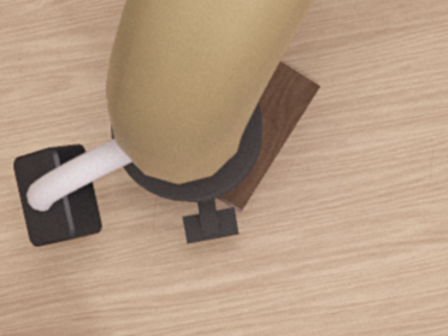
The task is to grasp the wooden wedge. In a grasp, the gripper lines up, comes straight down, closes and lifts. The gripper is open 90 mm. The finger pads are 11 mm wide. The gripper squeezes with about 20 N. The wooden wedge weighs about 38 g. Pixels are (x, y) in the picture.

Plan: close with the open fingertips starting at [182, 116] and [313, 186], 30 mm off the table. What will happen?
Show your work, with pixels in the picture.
Way in: clear.
Between the pads: nothing. They close 3 mm short of it.
Answer: The fingers miss it, and close on air.
